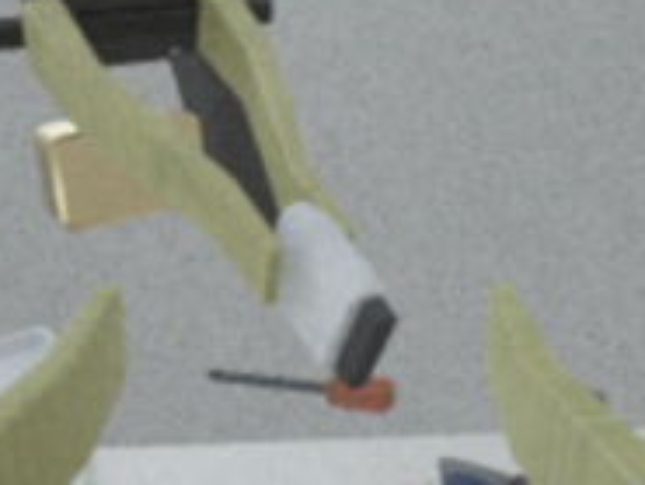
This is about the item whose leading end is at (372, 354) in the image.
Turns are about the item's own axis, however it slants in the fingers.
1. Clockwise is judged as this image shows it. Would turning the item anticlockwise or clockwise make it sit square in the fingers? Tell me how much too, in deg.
Anticlockwise, 13°
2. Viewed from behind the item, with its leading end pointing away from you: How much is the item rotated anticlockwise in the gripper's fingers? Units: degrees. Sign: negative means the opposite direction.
13
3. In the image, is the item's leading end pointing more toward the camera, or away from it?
Toward
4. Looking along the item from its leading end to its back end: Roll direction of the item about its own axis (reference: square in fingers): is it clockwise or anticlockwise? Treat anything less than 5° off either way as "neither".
Clockwise
